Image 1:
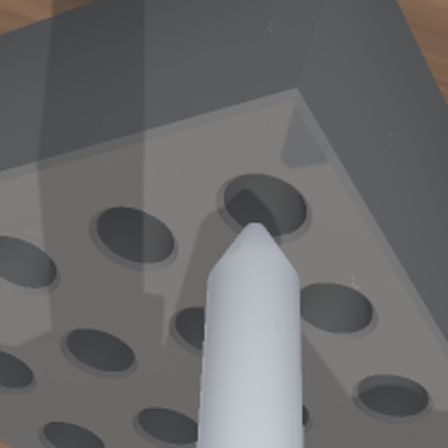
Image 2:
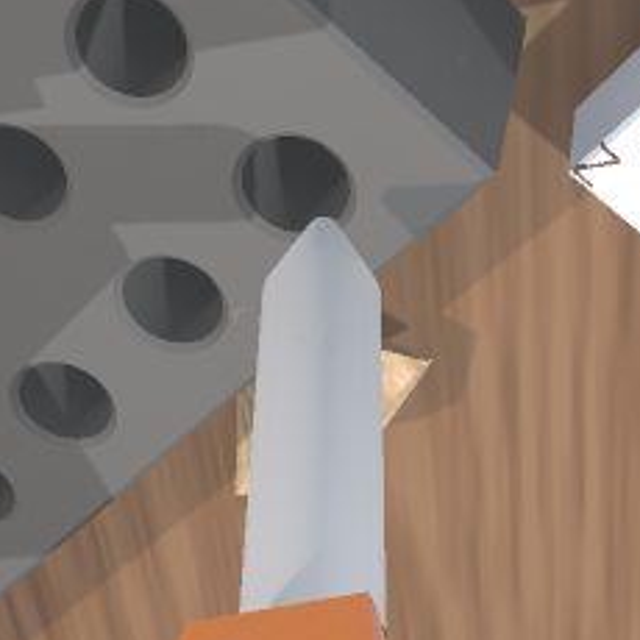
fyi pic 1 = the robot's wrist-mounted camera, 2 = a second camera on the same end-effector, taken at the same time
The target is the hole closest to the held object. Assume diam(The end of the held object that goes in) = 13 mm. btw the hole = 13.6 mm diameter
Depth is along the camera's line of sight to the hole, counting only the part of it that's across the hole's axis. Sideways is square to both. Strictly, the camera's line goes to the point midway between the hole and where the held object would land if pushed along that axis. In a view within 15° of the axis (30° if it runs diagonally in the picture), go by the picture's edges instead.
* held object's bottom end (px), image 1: (255, 230)
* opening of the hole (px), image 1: (263, 210)
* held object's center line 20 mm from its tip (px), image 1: (252, 327)
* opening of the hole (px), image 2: (293, 189)
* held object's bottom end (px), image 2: (323, 227)
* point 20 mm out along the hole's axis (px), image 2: (256, 278)
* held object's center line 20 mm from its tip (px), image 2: (320, 350)
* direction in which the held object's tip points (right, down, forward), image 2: [-0.03, -0.70, 0.71]
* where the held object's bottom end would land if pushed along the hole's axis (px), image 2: (339, 185)
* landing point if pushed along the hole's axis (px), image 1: (269, 185)
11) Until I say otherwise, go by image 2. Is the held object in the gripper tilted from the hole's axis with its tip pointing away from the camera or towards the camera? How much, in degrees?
5° towards
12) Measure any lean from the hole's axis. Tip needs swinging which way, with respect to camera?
Away from the camera.
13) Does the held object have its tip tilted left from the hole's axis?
yes
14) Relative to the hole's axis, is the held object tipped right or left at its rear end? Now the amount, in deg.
12° right
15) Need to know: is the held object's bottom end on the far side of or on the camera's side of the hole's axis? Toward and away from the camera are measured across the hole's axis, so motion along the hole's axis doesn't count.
camera's side
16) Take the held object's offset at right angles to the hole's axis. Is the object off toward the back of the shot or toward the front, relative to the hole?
Toward the front
